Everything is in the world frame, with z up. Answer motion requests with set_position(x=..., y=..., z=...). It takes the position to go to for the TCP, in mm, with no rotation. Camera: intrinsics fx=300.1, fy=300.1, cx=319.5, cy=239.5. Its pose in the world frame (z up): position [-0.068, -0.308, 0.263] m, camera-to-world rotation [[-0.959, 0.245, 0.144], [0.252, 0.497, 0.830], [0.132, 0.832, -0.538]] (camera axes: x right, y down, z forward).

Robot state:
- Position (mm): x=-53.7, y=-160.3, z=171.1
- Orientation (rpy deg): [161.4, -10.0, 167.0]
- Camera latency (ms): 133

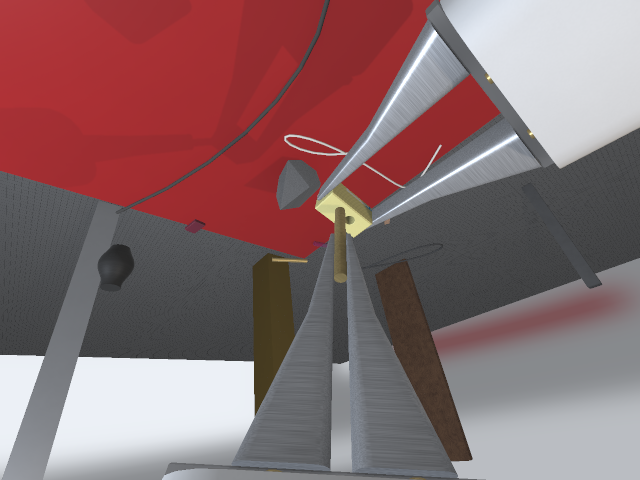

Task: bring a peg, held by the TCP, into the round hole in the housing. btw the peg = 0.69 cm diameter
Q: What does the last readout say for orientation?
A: [161.4, -10.0, 167.0]
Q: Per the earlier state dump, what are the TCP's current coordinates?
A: x=-53.7, y=-160.3, z=171.1
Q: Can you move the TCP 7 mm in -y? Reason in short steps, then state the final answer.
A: Now at x=-53.7, y=-160.3, z=171.1
Move by x=0.0, y=-7.0, z=0.0
x: -53.7 + 0.0 = -53.7
y: -160.3 - 7.0 = -167.3
z: 171.1 + 0.0 = 171.1
Answer: set_position(x=-53.7, y=-167.3, z=171.1)
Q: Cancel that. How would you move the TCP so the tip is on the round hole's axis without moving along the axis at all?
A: set_position(x=-57.6, y=-150.6, z=175.1)
